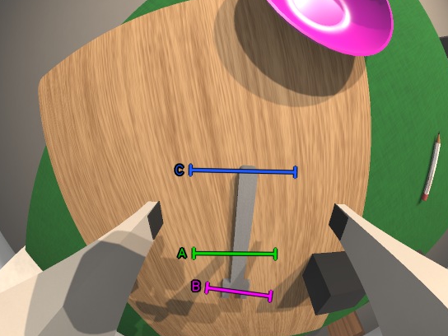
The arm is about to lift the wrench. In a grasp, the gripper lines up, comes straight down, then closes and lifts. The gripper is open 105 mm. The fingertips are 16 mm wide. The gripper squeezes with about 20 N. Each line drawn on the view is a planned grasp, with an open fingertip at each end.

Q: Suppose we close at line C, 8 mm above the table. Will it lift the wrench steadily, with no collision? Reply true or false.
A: false
